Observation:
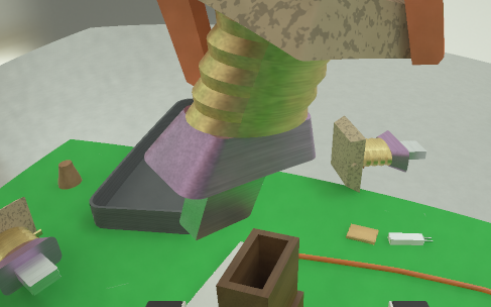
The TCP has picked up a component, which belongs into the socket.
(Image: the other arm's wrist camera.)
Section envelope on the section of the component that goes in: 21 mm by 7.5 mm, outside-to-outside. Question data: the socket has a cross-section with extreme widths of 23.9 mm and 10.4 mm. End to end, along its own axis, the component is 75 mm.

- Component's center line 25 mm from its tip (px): (238, 150)

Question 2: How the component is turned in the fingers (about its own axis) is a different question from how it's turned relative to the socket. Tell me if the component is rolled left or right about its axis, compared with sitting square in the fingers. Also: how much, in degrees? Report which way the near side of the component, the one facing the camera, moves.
24° left
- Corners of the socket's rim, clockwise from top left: (258, 234), (288, 240), (262, 289), (228, 281)

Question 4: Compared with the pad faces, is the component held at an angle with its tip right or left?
Left

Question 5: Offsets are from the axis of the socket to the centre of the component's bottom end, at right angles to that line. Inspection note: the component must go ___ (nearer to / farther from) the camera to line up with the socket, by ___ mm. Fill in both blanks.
Nearer to, 2.2 mm

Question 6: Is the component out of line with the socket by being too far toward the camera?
No

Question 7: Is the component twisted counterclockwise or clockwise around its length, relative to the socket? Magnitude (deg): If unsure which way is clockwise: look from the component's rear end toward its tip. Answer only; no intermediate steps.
24° clockwise
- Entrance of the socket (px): (260, 259)

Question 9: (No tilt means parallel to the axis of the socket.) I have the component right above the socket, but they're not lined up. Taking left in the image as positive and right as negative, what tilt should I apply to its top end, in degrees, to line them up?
18°

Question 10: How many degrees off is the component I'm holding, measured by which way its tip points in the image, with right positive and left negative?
-18°
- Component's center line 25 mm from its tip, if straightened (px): (208, 141)
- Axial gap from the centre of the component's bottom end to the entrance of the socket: 13.9 mm

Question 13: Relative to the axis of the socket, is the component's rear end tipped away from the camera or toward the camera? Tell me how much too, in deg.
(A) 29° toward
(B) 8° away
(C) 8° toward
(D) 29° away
C

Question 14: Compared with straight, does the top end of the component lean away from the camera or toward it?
toward
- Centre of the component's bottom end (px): (215, 220)
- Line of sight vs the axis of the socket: 50°
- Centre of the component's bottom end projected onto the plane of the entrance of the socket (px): (219, 258)
